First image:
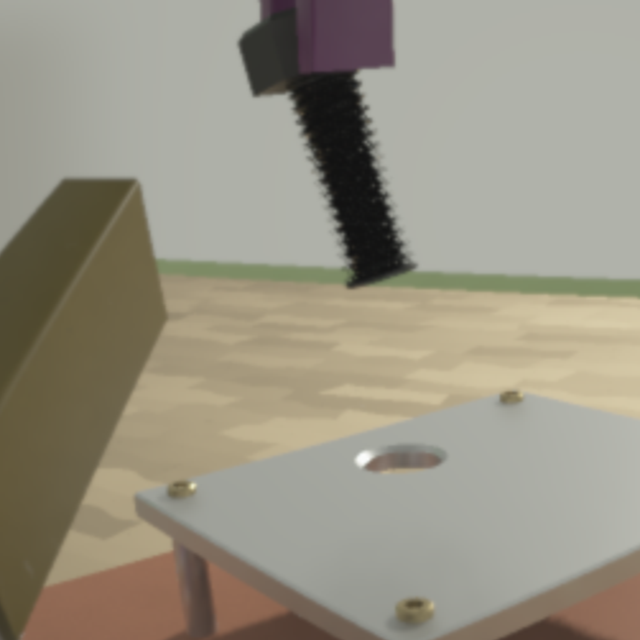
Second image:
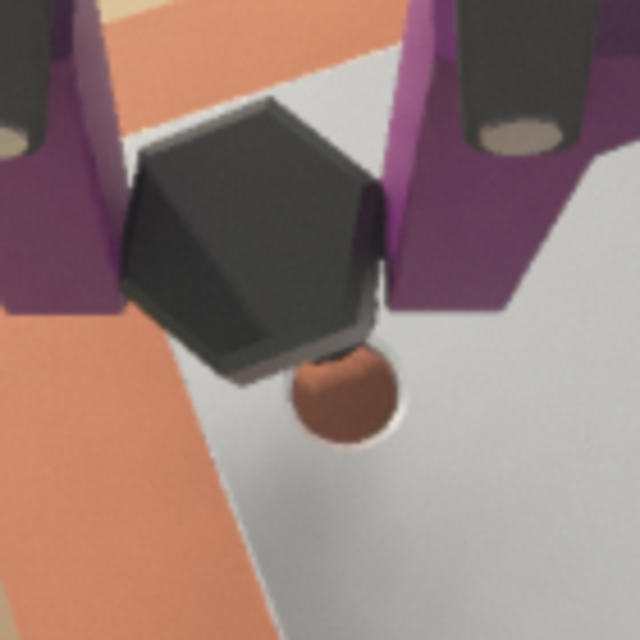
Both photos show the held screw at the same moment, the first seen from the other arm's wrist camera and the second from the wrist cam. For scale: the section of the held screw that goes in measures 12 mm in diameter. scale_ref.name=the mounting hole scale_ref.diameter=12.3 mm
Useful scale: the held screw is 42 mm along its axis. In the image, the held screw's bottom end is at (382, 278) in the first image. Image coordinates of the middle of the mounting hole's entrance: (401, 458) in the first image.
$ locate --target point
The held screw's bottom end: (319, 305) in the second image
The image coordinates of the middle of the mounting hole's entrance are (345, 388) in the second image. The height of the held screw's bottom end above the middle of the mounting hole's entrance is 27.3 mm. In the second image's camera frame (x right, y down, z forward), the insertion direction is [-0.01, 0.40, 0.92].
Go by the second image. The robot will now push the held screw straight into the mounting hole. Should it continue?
No. Swing the held screw's rear end 8° right and 13° farther from the camera, pivoting on its tip. Shift the held screw 4 mm right. Then guide it straight in.
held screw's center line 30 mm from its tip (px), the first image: (324, 88)
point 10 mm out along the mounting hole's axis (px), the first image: (396, 395)
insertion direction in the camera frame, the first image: [0.04, 0.99, 0.12]
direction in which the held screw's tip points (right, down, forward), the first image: [0.29, 0.95, 0.04]
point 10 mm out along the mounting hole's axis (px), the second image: (349, 360)
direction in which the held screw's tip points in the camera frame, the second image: [0.16, 0.20, 0.97]
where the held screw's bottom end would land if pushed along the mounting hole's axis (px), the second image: (312, 387)
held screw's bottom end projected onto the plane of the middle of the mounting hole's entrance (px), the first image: (395, 451)
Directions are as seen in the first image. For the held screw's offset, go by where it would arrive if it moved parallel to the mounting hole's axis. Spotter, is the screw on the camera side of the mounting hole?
No
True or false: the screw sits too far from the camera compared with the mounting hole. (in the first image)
True
